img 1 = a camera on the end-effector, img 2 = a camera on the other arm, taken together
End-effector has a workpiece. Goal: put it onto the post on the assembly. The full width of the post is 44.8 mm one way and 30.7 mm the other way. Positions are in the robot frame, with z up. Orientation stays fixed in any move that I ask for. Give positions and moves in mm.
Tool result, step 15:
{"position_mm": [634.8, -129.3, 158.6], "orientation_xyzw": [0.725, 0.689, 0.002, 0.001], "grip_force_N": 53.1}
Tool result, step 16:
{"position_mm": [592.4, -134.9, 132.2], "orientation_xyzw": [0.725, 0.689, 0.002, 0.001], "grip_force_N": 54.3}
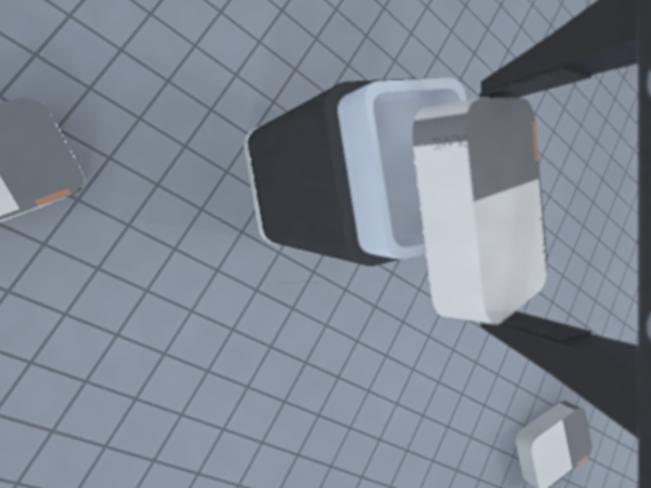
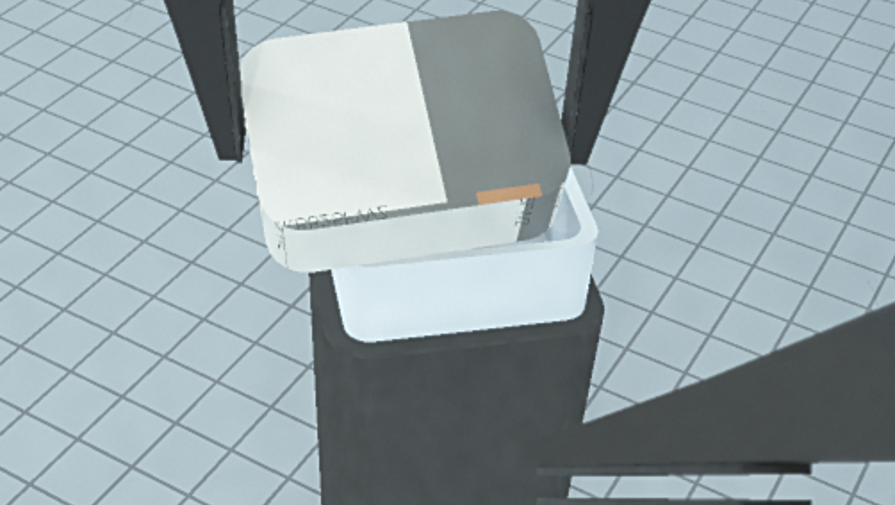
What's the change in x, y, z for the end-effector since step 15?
[-42.4, -5.6, -26.4]
